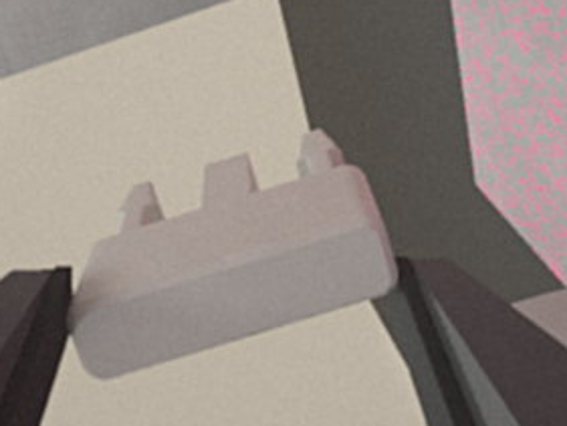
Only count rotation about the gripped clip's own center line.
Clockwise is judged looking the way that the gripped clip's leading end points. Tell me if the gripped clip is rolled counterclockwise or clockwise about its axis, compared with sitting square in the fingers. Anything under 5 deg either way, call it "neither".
counterclockwise

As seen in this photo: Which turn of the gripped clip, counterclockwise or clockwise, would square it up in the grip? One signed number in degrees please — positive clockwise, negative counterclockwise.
16.7

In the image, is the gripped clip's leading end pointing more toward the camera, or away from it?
away

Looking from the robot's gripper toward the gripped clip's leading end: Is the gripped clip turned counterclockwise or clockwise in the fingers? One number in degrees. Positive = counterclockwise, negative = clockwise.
16.7
